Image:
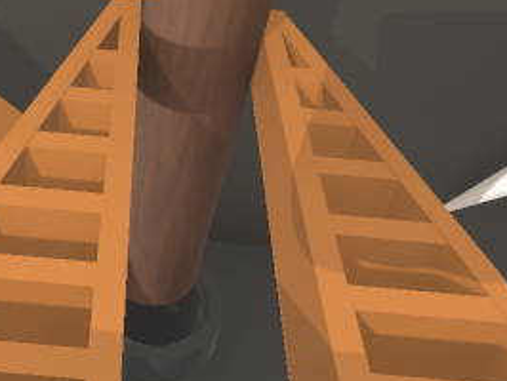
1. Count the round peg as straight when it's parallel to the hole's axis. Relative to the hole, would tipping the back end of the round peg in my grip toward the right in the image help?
No

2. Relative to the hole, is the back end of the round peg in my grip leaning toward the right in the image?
Yes

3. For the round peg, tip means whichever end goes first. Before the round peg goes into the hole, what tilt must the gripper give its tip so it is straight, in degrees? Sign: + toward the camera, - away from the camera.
+2°

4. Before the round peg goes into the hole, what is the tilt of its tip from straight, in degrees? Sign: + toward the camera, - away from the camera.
-2°

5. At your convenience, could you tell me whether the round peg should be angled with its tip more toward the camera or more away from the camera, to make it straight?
Toward

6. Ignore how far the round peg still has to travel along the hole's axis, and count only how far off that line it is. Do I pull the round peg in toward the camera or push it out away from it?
Push it out away from the camera, 1.1 mm.

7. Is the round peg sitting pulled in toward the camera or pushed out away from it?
Pulled in toward the camera, 1.1 mm.

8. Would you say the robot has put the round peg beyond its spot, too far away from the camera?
No

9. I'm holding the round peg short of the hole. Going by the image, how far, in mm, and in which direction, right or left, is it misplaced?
2.1 mm, left

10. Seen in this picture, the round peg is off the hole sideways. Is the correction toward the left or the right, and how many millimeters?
Toward the right, 2.1 mm

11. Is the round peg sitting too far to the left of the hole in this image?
Yes
